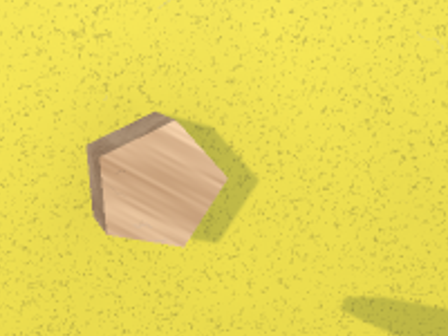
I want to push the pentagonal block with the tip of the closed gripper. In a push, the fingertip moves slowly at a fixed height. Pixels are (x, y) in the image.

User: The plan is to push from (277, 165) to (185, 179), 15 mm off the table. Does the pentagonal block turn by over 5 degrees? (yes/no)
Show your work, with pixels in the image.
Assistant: In the image, it goes mostly left.
The center of mass is at (148, 180). Projected to the push's height, it's at (152, 183).
The push's line passes through the center of mass.
Pushing left, through the center of mass, slides it with almost no turn.
Answer: no
